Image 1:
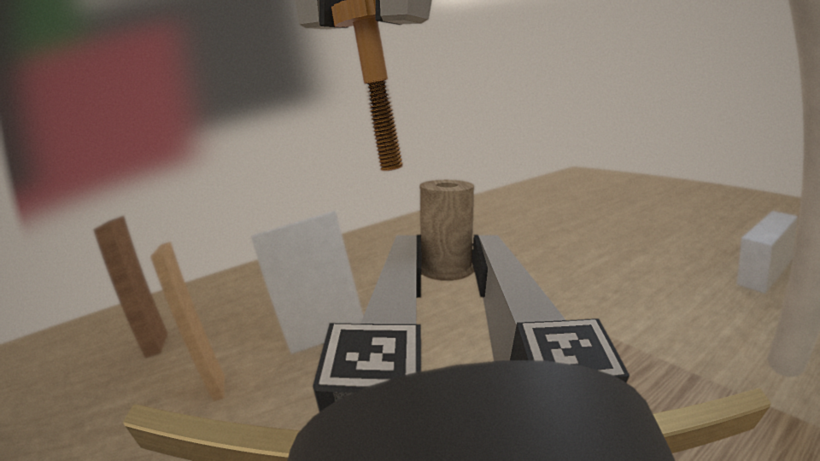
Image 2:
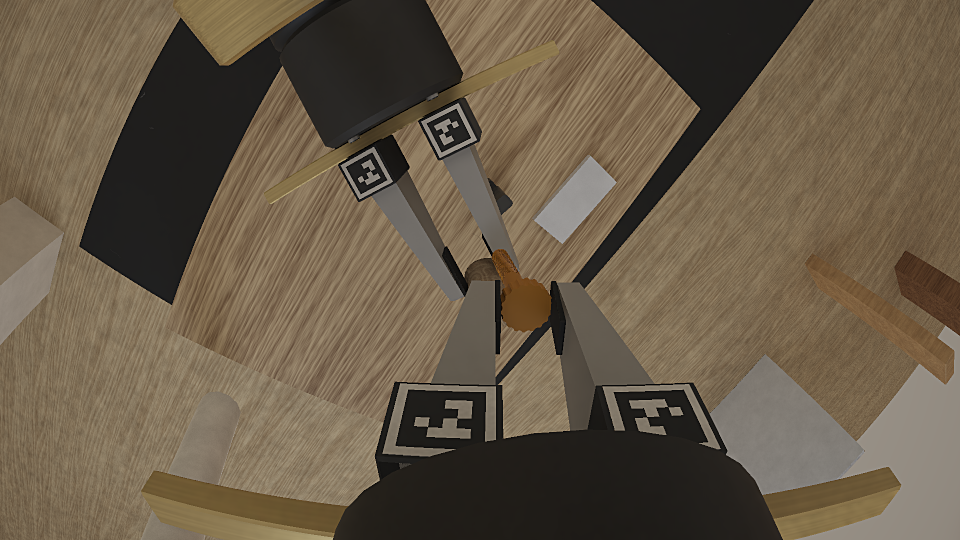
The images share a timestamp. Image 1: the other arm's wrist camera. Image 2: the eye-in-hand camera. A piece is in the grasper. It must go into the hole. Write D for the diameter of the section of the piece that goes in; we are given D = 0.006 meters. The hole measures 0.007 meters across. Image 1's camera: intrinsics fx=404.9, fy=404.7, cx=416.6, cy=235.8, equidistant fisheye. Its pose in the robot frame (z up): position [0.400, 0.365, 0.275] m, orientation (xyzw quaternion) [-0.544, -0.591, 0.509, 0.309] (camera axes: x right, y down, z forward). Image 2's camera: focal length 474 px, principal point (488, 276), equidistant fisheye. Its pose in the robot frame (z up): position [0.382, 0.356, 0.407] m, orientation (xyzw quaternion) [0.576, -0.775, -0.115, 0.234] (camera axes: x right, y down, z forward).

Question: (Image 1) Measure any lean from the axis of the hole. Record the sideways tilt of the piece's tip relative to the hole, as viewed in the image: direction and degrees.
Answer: Right, 8.3°

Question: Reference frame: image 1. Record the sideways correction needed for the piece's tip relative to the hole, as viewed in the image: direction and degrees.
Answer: Left, 8.3°

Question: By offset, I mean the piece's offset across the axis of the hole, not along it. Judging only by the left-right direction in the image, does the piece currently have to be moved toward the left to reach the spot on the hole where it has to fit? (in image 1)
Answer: No

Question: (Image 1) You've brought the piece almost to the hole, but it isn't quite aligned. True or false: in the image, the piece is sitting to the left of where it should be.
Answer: True

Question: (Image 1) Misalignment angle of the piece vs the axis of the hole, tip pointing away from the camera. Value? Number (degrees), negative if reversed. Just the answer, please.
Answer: 4.0

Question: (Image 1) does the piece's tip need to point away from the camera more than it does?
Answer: no

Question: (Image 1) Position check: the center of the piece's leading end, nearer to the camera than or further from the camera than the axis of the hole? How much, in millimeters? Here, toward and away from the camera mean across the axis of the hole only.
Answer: 26.5 mm nearer

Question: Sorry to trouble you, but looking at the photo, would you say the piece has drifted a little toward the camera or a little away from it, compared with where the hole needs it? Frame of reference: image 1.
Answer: toward
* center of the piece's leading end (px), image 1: (391, 168)
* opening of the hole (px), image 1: (446, 184)
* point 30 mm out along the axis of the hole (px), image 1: (446, 88)
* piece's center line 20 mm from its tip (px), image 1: (377, 87)
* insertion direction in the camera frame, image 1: [0.01, 0.94, 0.33]
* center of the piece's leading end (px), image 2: (499, 256)
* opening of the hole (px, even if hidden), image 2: (490, 313)
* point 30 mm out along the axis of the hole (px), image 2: (495, 361)
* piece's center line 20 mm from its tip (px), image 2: (511, 278)
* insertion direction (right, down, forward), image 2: [-0.06, -0.50, 0.87]
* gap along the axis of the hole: 10.2 mm
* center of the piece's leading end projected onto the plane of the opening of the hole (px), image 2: (497, 243)
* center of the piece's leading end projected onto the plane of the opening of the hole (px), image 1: (393, 207)
